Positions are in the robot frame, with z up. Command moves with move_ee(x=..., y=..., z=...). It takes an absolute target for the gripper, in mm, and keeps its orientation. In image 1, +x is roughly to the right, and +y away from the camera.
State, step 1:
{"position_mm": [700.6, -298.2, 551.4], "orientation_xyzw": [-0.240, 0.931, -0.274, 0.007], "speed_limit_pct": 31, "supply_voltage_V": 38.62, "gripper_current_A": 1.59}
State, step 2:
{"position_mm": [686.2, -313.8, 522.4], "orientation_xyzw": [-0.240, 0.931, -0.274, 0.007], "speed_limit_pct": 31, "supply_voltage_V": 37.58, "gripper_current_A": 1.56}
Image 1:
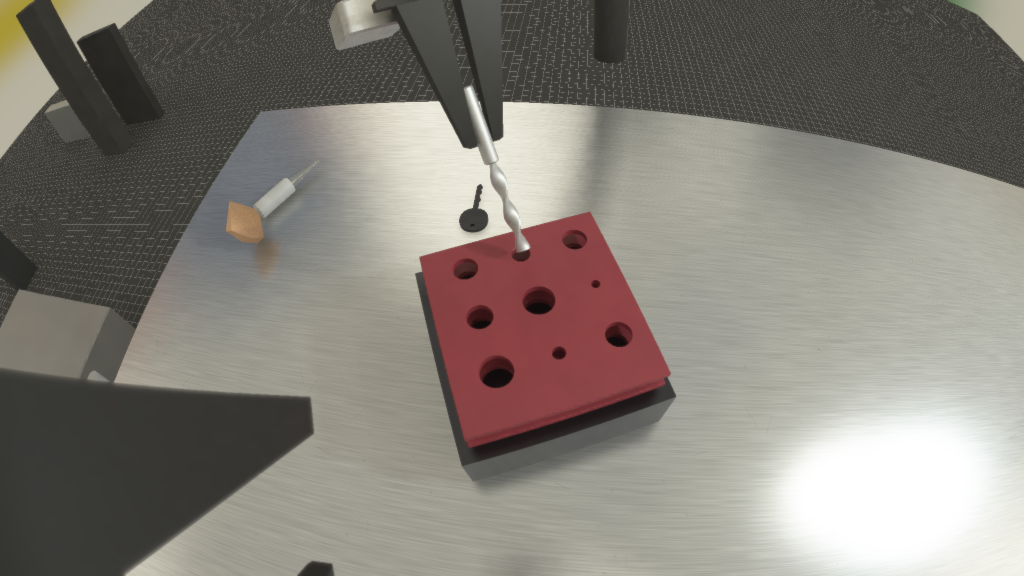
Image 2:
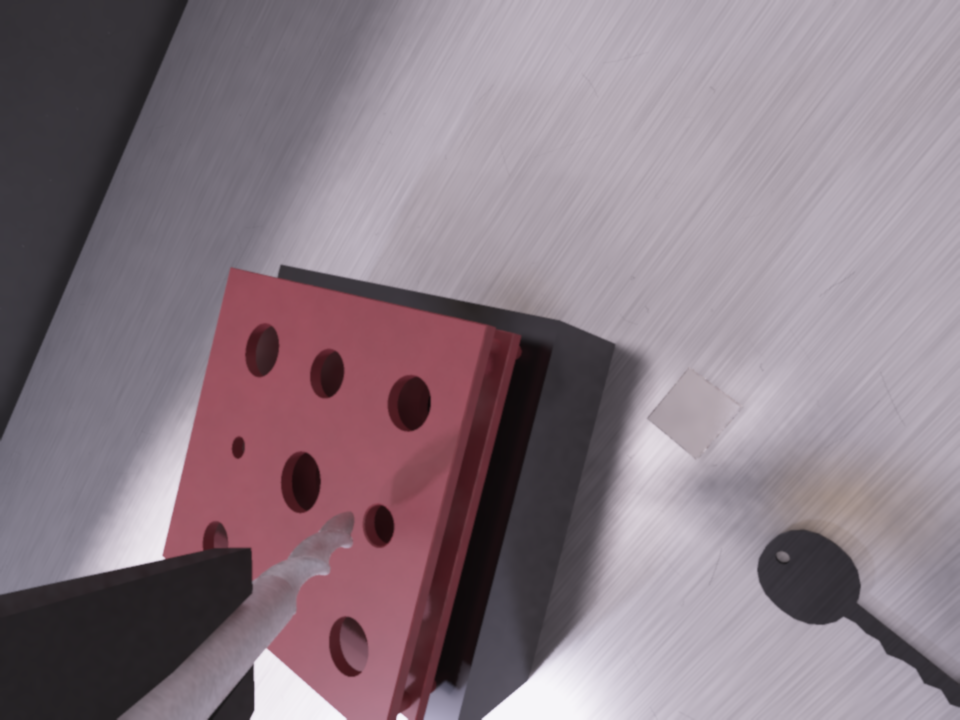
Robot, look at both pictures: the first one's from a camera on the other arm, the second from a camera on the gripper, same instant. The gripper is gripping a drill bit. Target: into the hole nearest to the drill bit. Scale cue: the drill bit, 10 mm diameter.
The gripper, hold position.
move_ee(x=686.2, y=-313.8, z=522.4)

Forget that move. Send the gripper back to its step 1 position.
move_ee(x=700.6, y=-298.2, z=551.4)

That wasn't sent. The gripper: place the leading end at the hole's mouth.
move_ee(x=684.4, y=-309.9, z=513.1)
